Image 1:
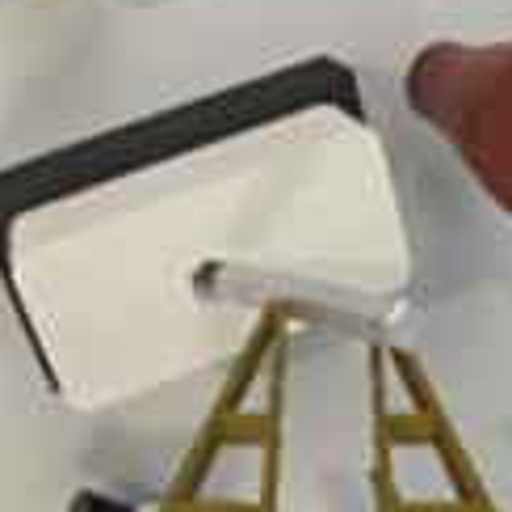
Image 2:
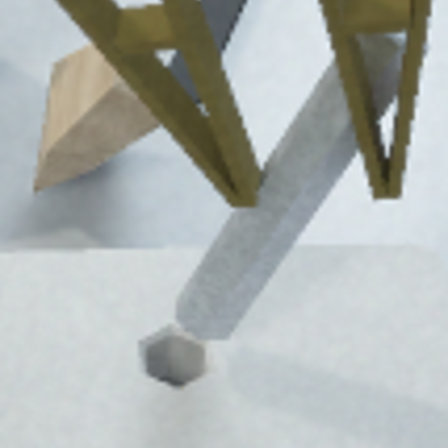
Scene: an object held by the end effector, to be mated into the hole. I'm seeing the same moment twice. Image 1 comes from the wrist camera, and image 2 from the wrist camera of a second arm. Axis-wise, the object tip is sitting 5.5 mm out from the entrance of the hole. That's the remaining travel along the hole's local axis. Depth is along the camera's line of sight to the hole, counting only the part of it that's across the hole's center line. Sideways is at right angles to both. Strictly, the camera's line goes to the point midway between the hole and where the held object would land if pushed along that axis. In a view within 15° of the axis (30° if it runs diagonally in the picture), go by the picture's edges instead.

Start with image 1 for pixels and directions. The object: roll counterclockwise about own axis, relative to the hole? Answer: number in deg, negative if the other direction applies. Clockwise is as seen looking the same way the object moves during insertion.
-14

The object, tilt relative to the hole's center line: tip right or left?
left

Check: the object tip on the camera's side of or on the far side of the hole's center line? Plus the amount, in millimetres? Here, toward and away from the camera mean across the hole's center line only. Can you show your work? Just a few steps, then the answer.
Image 1: tip at [231, 281], hole at [213, 282]
Image 2: tip at [200, 321], hole at [176, 356]
Let g be the gap along the axis, d the offset away from image 1's camera, and s the offset to the right in image 1
s ≈ 3.0 mm
In image 1 it looks 1.6 mm out along the axis: 0.43 g + 0.9 d - 0.02 s = 1.6
In image 2 it looks 4.9 mm out along the axis: 0.62 g - 0.72 d + 0.31 s = 4.9
Solving: g = 5.5 mm, d = -0.8 mm
=> 0.8 mm to the camera's side

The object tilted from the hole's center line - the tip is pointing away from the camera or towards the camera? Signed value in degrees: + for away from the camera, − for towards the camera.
1

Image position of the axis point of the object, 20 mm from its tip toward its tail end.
[292, 298]

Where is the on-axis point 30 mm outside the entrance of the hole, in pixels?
[252, 349]

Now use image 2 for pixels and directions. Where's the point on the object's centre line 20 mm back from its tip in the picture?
[274, 211]

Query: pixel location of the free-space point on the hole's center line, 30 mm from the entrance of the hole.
[199, 196]

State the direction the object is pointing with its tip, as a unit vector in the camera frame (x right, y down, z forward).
[-0.44, 0.62, 0.65]

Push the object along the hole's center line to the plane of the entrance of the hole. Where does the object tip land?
[195, 348]

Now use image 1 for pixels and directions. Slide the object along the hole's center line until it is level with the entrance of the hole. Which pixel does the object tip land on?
[224, 271]
